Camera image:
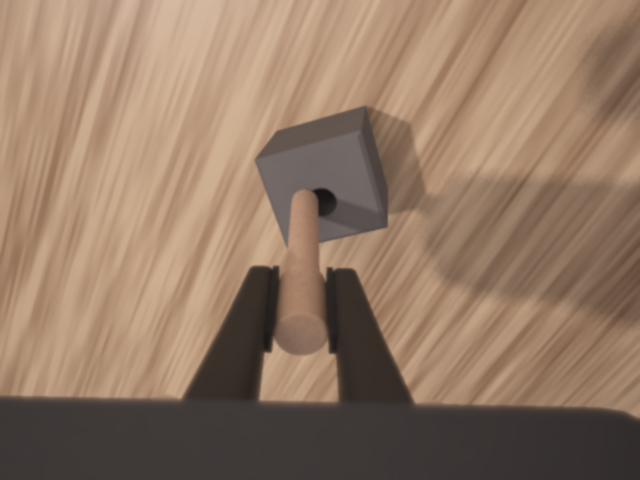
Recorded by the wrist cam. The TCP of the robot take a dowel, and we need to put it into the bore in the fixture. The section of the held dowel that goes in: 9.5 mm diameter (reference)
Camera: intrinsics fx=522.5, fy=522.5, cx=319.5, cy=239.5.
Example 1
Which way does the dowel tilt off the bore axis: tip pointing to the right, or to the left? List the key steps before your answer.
Tip at (304, 201)
50 mm back along its center line: (302, 268)
If it were straight, that would be at (279, 267)
The difference has a component of 22.3 px to the right
At about 3.57 px/mm, that's 22.3 / 3.57 = 6.2 mm
Its rear end leans asin(6.2 / 50) = 7° that way, so its tip points to the left
Final answer: left

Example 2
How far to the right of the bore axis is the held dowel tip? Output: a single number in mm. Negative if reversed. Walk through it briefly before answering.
Tip at (304, 201), bore at (321, 202)
Gap along the axis ≈ 1.6 mm
Pushed straight in, it lands at (305, 200)
Its miss has a component of 16.3 px to the left
Scale that way ≈ 2.71 px/mm
Offset = 16.3 / 2.71 = 6.0 mm
Final answer: -6.0
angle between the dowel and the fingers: 0°
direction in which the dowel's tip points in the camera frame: [-0.02, -0.44, 0.90]
